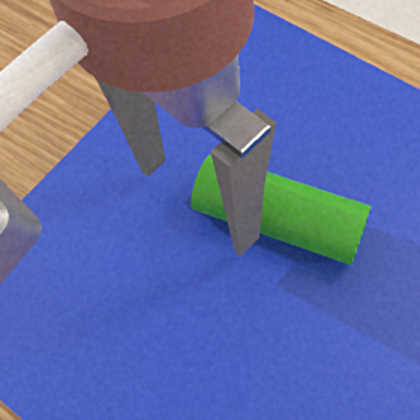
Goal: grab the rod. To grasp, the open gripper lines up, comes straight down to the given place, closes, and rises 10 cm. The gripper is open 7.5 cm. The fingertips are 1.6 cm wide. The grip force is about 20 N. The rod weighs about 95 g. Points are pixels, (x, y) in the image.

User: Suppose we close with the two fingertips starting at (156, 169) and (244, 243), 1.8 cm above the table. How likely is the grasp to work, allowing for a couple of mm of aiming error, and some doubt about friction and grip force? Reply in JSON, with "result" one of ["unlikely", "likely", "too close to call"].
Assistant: {"result": "unlikely"}
